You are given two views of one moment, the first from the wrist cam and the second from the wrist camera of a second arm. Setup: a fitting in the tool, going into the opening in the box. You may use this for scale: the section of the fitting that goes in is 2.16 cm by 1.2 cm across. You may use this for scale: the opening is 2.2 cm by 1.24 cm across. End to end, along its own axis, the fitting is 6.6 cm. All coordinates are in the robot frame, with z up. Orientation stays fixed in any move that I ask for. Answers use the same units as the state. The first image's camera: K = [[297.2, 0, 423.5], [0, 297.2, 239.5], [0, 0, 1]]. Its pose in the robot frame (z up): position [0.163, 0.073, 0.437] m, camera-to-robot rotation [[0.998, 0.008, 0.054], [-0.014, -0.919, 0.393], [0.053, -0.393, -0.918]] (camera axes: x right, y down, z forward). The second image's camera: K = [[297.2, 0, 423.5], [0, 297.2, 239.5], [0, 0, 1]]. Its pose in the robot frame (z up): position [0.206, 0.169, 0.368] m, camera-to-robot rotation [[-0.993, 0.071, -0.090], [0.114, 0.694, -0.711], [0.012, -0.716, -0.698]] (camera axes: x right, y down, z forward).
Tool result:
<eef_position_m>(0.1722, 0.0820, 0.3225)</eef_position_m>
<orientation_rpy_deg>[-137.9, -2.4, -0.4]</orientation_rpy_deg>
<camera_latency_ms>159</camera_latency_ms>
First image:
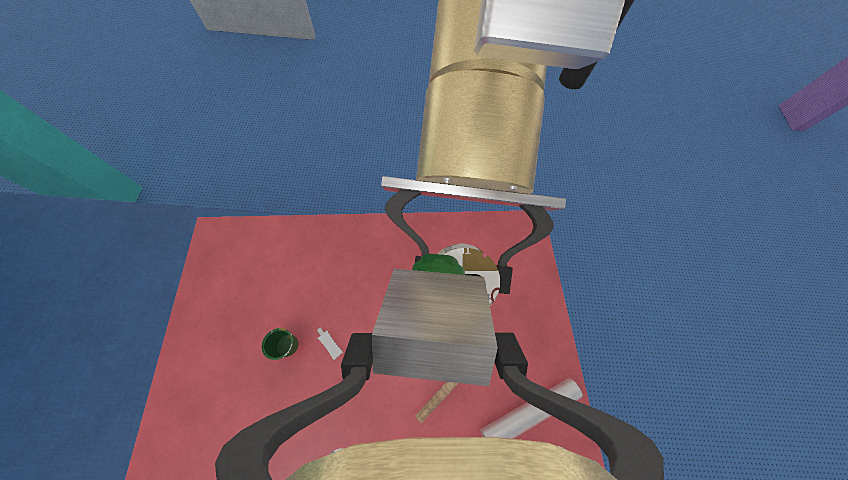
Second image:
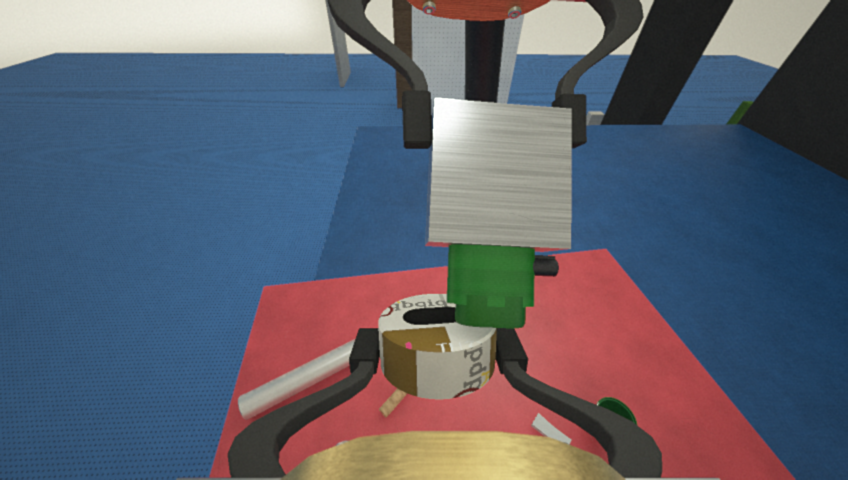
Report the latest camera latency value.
159 ms
